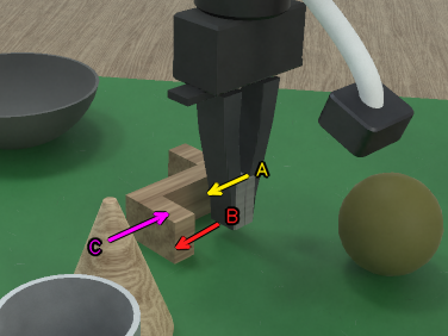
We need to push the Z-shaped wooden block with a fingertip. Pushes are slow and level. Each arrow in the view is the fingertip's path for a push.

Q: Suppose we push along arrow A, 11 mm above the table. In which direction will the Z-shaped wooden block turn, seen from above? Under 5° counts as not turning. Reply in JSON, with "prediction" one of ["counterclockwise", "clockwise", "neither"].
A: {"prediction": "neither"}
